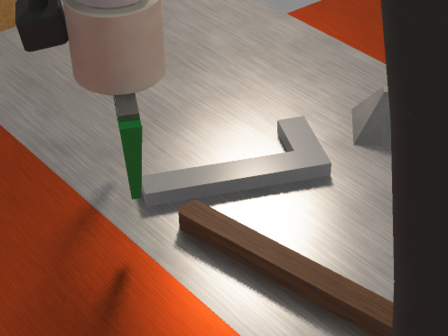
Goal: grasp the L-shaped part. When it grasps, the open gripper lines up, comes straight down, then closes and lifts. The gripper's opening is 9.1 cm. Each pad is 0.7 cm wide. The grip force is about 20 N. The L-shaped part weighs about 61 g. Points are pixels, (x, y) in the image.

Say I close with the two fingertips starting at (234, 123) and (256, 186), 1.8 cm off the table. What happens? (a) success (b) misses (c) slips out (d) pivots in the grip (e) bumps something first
b
